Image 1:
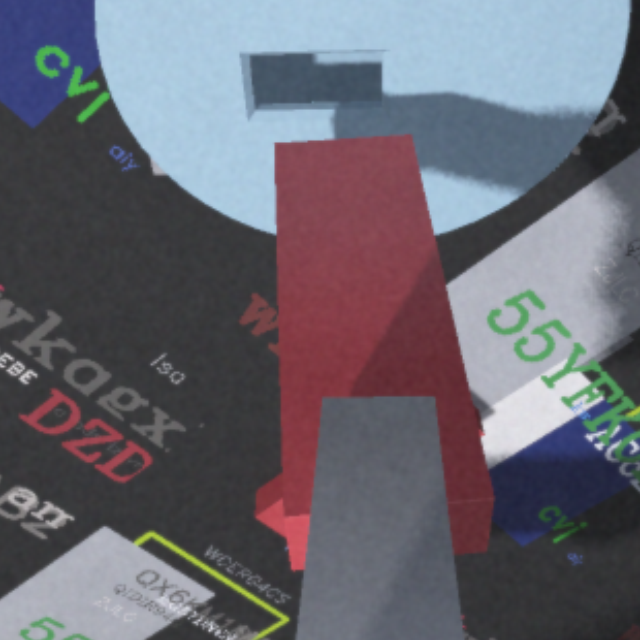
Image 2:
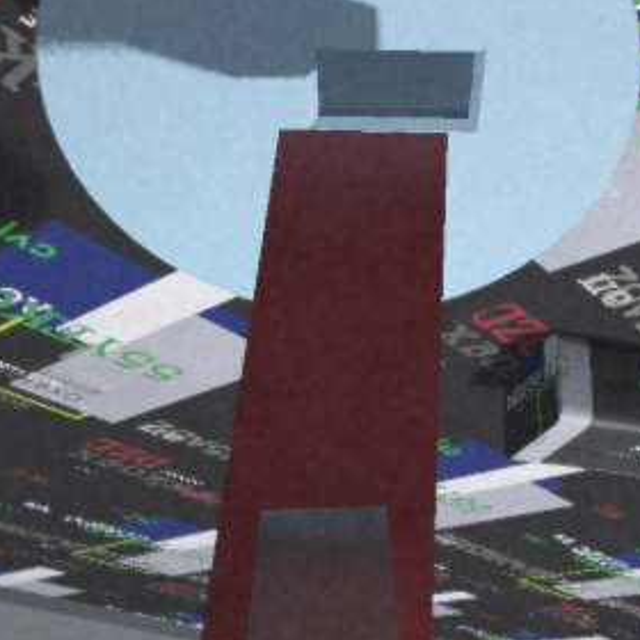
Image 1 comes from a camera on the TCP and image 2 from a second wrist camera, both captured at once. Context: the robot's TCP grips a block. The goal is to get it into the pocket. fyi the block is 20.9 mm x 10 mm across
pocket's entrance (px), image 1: [317, 86]
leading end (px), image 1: [344, 165]
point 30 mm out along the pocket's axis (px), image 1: [322, 209]
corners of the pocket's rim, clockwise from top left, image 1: [248, 59], [384, 56], [382, 112], [254, 115]
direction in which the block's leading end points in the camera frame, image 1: [-0.10, -0.69, 0.72]
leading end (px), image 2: [363, 159]
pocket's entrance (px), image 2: [393, 90]
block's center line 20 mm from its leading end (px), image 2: [352, 282]
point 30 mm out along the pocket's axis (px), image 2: [390, 241]
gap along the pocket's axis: 17.6 mm
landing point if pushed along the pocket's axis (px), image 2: [367, 76]
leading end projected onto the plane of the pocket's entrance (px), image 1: [340, 97]
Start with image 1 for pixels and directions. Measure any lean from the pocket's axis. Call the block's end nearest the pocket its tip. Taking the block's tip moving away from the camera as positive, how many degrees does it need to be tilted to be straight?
-5°
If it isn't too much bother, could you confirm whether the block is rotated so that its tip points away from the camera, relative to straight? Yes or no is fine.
Yes
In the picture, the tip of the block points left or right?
left
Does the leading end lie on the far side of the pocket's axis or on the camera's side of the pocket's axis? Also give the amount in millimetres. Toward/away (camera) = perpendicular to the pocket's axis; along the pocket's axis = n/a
2.3 mm to the far side
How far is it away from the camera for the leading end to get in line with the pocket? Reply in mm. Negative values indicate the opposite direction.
-2.3
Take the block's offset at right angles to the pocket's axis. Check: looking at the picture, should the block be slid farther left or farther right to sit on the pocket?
Farther left
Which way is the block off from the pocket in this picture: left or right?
right
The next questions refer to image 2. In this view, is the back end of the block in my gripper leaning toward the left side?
Yes
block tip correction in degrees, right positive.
-2
